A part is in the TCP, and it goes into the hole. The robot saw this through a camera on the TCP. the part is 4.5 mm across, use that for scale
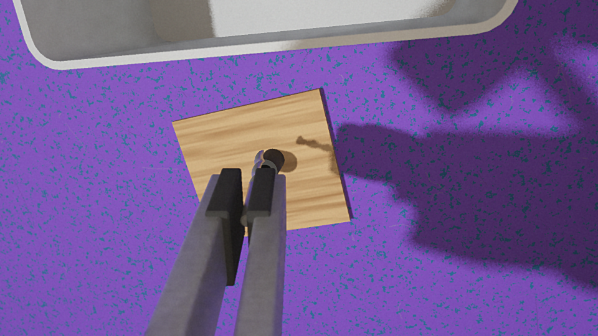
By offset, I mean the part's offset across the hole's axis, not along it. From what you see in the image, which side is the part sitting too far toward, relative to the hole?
The right

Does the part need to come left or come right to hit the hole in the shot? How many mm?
Left, 1 mm

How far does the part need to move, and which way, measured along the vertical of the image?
12 mm toward the bottom

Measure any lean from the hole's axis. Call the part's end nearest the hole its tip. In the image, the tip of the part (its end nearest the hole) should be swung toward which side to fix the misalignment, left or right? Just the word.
right

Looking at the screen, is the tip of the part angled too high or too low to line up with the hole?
Too high

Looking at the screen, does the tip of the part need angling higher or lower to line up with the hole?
Lower
